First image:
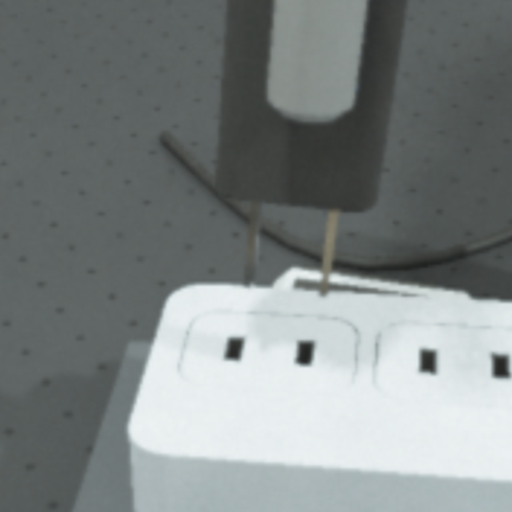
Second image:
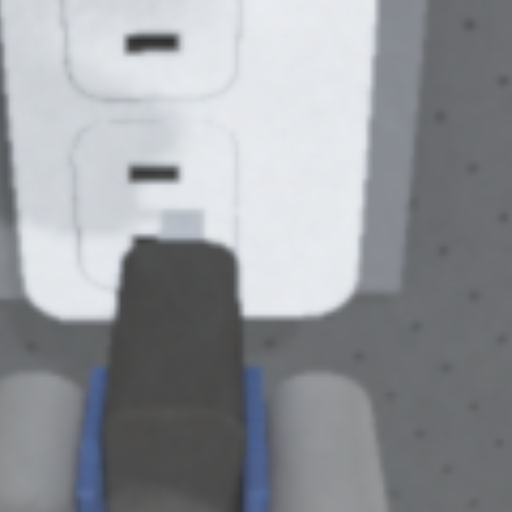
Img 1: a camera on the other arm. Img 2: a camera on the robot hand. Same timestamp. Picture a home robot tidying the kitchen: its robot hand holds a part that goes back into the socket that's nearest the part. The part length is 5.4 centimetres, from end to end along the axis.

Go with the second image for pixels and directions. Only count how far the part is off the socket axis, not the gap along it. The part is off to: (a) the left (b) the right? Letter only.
b

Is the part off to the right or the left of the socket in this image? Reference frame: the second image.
The right

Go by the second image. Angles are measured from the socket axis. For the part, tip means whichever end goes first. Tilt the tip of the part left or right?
Left

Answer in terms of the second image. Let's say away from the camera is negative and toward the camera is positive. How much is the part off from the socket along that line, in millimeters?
+3.1 mm

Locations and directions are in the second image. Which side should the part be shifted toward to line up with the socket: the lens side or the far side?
the far side

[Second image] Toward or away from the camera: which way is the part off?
Toward the camera

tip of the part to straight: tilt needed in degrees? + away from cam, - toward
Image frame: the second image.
-3.8°

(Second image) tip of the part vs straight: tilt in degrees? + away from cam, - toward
+3.8°

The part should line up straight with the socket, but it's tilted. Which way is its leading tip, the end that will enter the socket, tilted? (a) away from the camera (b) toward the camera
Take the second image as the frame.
a
